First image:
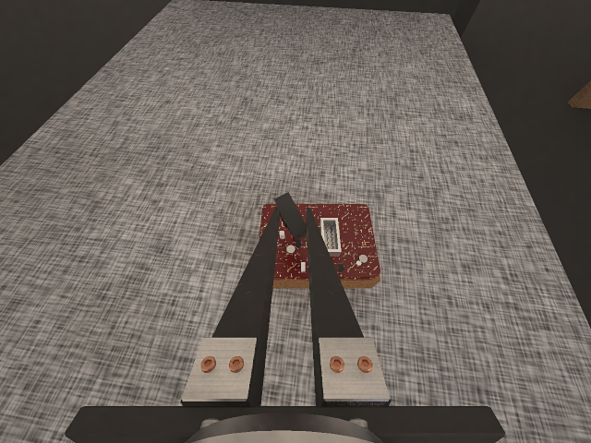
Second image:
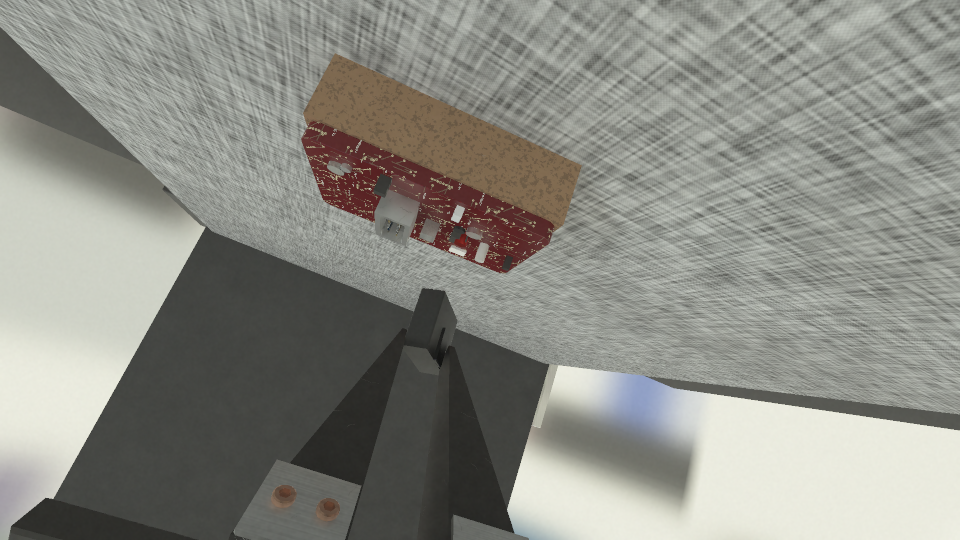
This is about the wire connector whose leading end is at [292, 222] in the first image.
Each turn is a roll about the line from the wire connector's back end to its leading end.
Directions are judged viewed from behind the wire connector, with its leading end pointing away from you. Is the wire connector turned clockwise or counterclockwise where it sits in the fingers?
counterclockwise
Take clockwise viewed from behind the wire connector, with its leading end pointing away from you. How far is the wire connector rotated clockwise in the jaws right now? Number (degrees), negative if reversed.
-27
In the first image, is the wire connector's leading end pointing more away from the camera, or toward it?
away
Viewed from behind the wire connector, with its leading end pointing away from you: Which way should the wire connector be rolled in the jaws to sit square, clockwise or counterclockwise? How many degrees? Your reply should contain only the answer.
27 degrees clockwise
